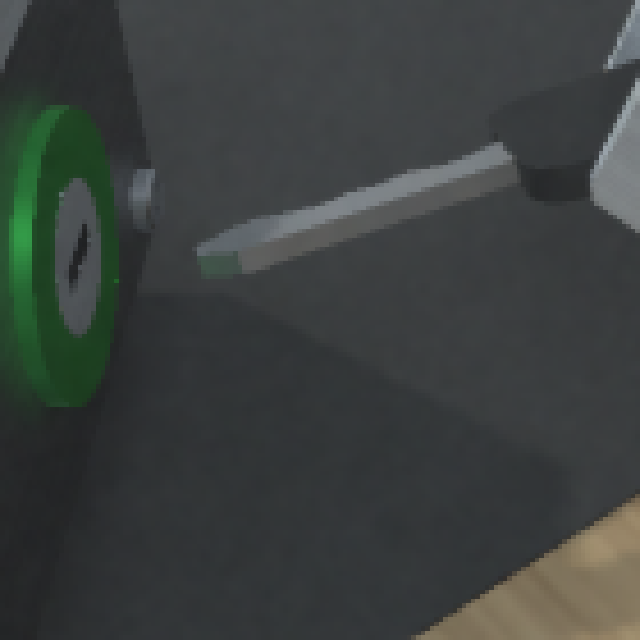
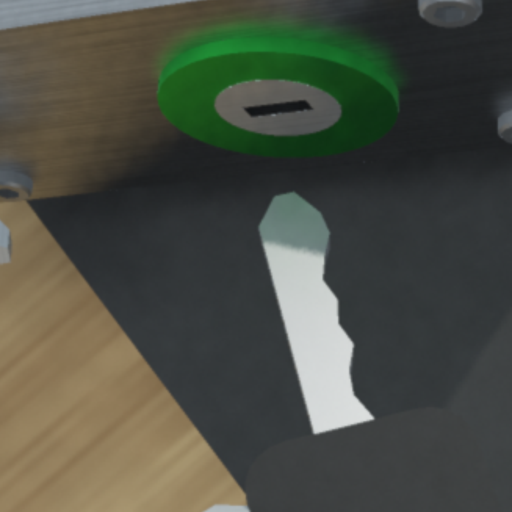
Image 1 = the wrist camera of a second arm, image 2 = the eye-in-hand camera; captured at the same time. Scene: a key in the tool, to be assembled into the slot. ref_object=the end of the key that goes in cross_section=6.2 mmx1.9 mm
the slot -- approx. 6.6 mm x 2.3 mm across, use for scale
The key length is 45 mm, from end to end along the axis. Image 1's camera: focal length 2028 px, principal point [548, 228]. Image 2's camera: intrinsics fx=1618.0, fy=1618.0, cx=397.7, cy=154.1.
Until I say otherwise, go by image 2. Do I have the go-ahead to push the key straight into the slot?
Not yet. Swing the key's rear end 16° left and 15° farther from the camera, pivoting on its tip. Roll it 20° counterclockwise, as seen from its rear end. Shift the key 1.2 mm left and 0.9 mm closer to the camera. Then slide it straight in.
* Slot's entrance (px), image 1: [78, 257]
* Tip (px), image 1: [199, 263]
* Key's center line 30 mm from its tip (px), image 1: [561, 141]
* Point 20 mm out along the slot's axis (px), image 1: [335, 255]
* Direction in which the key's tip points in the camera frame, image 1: [-0.94, 0.32, -0.14]
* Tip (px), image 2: [284, 200]
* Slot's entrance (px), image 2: [278, 108]
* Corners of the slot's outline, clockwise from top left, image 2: [242, 107], [305, 99], [314, 109], [251, 117]
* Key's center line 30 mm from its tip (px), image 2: [364, 479]
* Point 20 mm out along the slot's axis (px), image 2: [264, 305]
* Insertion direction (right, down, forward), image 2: [0.03, -0.91, 0.41]
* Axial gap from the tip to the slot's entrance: 9.1 mm
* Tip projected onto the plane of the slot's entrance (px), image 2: [290, 113]
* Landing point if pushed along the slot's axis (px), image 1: [83, 264]
